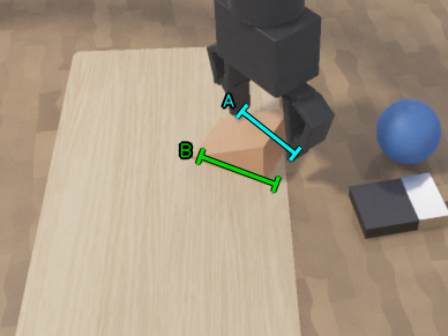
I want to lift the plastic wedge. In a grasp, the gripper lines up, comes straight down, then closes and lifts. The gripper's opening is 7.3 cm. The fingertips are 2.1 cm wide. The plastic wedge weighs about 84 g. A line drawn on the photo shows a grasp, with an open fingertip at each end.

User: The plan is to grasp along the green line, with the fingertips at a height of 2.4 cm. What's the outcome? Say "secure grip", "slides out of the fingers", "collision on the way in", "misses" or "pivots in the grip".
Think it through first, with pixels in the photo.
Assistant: Open fingertips: (200, 156) and (275, 184)
Way in: clear.
Between the pads: nothing. They close 0.5 cm to the side of it.
Answer: misses
